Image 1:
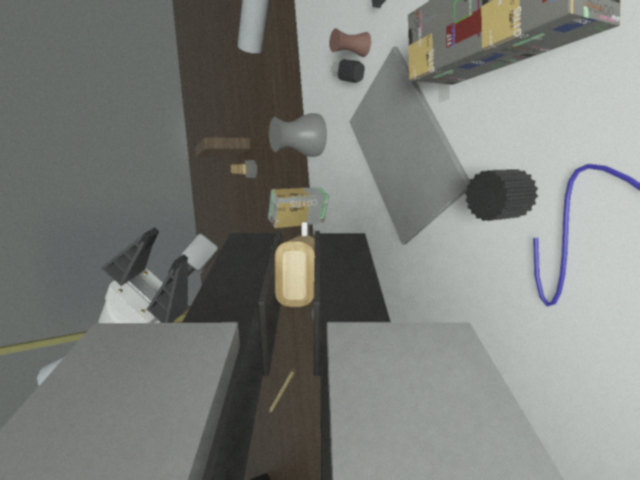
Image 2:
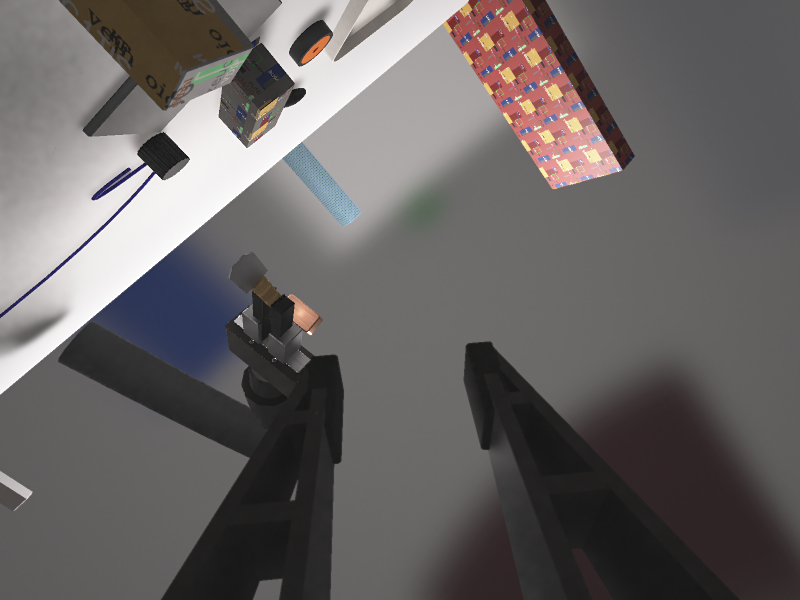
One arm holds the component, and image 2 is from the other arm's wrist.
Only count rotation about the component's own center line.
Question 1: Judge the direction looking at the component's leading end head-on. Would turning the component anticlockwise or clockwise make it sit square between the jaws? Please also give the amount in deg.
0°
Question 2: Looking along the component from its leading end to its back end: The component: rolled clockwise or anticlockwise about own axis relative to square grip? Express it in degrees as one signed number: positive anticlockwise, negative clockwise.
0
